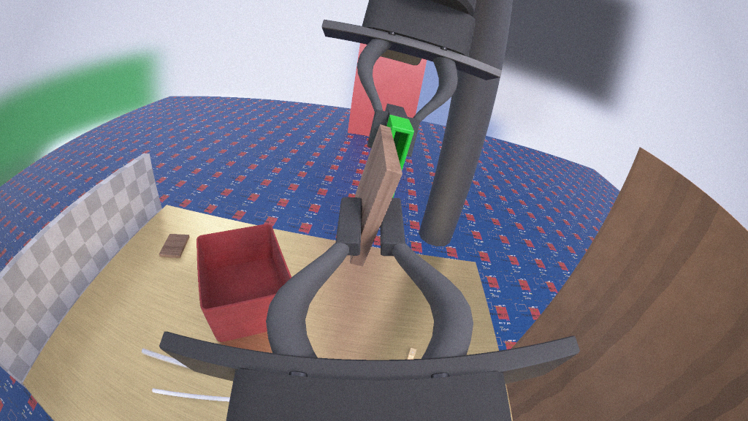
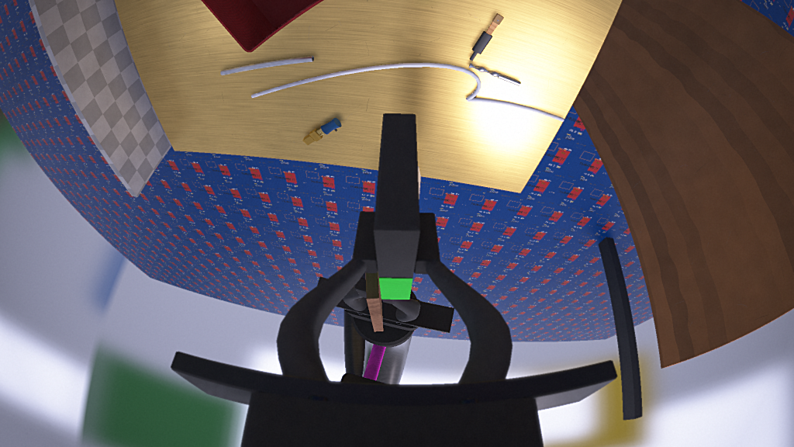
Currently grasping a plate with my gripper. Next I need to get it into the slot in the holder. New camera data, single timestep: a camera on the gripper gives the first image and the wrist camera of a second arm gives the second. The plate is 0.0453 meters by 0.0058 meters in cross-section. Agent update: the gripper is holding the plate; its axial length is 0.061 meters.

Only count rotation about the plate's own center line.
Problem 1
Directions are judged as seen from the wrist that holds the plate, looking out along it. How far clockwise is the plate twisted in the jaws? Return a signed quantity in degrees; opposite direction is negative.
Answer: 18

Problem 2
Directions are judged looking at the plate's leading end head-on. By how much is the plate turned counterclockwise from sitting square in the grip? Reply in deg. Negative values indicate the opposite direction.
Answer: 18

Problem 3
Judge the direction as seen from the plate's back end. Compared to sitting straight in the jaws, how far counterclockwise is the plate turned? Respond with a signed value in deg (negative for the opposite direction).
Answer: -18

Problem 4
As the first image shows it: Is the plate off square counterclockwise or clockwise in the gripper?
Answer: Clockwise
